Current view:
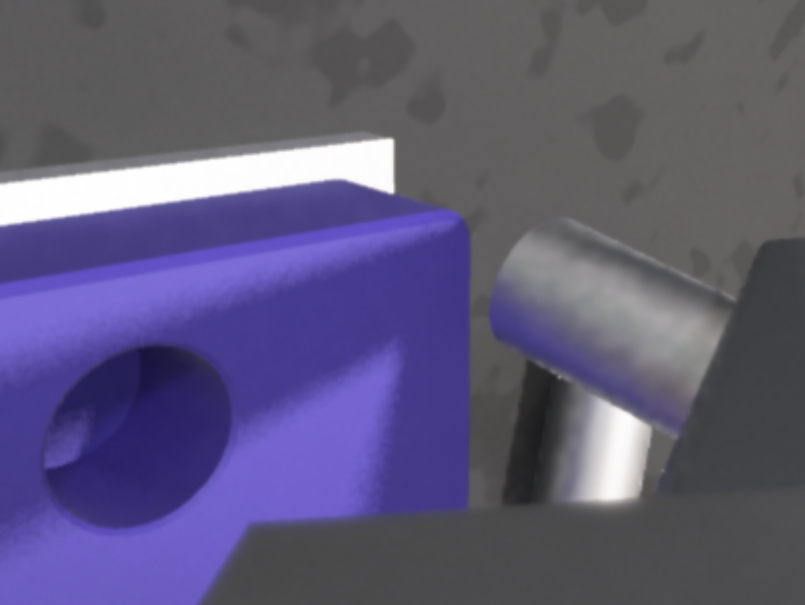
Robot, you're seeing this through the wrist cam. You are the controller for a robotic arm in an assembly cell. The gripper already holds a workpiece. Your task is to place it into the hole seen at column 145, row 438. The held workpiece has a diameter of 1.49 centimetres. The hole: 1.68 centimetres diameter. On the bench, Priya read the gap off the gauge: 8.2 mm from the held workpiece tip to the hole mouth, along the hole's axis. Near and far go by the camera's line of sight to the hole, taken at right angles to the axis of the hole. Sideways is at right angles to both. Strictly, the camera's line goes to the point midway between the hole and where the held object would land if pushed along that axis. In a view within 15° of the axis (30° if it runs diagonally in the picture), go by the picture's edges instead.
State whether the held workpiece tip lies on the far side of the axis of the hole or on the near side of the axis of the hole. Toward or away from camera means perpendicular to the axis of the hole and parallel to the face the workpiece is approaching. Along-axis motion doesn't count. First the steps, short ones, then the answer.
Tip at x=540, y=283, hole at x=145, y=438
Gap along the axis ≈ 8.2 mm
Pushed straight in, it lands at x=490, y=266
Its miss has a component of 229.0 px to the far side
Scale that way ≈ 8.37 px/mm
Offset = 229.0 / 8.37 = 27.4 mm
Answer: far side

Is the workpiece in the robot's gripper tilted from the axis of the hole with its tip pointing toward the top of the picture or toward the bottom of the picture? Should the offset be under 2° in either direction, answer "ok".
up

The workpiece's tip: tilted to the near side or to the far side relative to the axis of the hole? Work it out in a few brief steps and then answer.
If it were straight, the workpiece would be seen about 43° from end-on
It's seen about 56° from end-on
Its tail end leans 56 - 43 = 13° to the far side, so its tip points to the near side
Answer: near side

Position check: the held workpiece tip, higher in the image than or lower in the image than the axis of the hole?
higher

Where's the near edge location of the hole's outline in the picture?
x=60, y=411
